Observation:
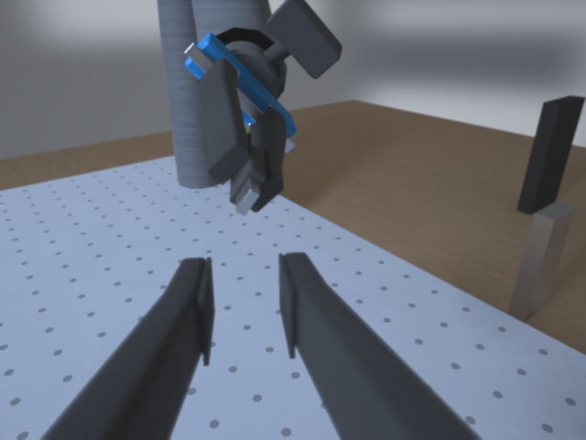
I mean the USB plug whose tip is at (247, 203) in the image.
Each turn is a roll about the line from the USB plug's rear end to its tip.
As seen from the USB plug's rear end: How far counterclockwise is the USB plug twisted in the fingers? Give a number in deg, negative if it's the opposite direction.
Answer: -14
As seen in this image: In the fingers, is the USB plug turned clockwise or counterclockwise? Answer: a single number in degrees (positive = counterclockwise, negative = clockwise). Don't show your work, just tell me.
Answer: 14
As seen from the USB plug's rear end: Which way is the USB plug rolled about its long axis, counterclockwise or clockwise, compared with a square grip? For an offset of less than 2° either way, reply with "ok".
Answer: clockwise
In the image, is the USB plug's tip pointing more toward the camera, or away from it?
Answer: toward
